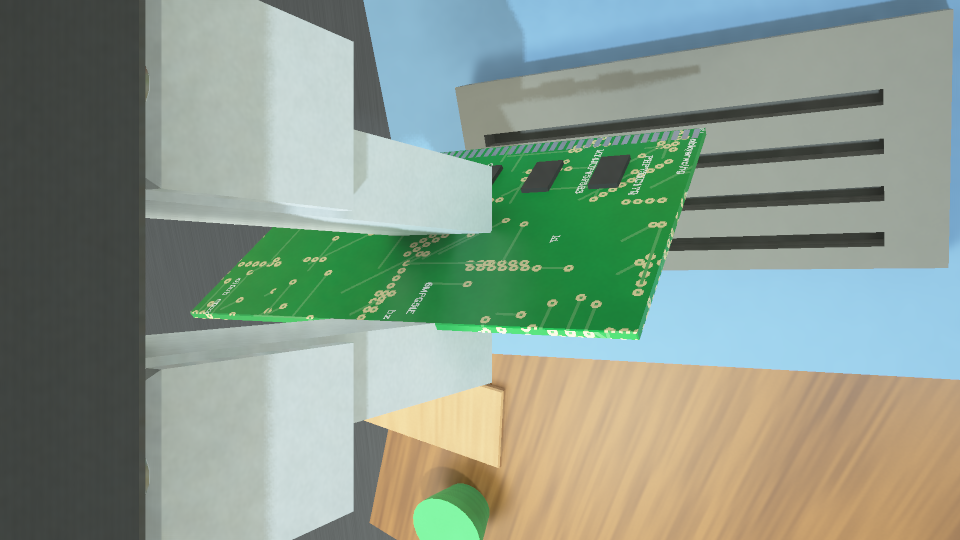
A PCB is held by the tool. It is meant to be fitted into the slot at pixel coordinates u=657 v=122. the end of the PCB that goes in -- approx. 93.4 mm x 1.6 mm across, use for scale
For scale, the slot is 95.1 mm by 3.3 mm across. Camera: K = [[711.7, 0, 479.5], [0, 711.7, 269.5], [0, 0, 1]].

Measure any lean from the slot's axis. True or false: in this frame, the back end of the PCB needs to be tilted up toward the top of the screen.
True
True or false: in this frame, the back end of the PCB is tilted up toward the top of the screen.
False
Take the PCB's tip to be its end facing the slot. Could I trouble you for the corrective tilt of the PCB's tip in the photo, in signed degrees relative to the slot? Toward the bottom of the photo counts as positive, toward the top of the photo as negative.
+19°
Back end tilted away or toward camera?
away
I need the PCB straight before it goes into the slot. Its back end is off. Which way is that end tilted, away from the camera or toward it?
Away from the camera.
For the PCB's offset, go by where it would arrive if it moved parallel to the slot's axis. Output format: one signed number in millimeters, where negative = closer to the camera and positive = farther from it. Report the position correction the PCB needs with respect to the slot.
-27.8
